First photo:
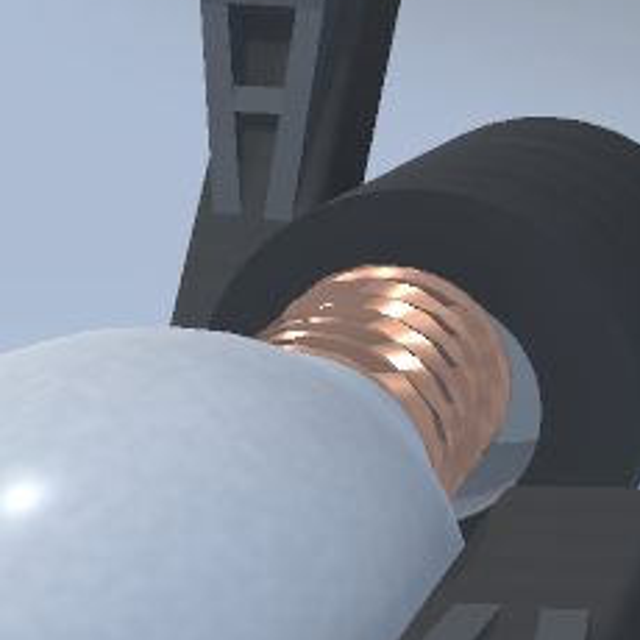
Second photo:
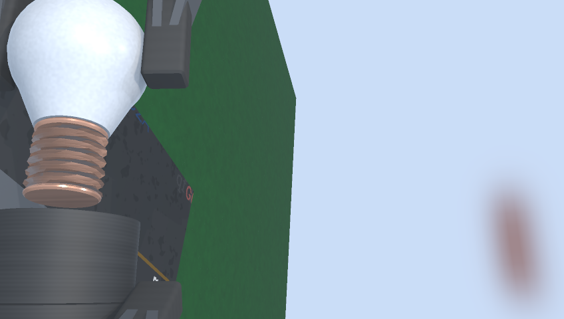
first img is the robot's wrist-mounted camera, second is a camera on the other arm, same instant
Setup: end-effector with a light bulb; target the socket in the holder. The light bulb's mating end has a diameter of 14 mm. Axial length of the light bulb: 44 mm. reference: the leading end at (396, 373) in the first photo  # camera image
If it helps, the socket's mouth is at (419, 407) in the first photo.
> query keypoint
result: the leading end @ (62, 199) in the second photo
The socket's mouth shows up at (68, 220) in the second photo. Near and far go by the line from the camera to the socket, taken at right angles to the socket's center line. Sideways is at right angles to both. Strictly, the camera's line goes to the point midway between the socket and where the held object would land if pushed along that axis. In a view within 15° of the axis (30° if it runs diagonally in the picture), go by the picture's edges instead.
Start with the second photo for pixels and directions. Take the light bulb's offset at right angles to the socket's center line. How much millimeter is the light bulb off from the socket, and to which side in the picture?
1.4 mm to the left
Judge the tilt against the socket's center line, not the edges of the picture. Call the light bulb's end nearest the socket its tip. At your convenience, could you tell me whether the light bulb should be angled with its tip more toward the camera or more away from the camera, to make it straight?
Away
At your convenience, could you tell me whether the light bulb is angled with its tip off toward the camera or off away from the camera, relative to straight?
Toward
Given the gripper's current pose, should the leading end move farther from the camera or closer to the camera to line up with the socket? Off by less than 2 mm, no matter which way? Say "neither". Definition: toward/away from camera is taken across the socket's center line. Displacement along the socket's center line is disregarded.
Farther
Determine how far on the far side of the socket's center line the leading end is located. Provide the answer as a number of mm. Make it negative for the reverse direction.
-2.9
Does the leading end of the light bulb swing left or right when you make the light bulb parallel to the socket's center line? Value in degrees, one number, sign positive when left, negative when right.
0
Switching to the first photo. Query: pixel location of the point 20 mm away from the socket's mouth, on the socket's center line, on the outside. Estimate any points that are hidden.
(261, 540)
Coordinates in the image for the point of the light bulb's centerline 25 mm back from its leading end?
(190, 590)
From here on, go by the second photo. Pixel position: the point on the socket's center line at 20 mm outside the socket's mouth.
(80, 122)
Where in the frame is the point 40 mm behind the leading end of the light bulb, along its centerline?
(88, 22)
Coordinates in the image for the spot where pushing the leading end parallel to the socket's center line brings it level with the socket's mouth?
(60, 217)
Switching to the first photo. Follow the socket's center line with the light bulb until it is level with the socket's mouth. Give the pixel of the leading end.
(420, 355)
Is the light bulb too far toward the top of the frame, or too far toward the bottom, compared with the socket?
Too far toward the top
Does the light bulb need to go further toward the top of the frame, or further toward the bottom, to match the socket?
Further toward the bottom
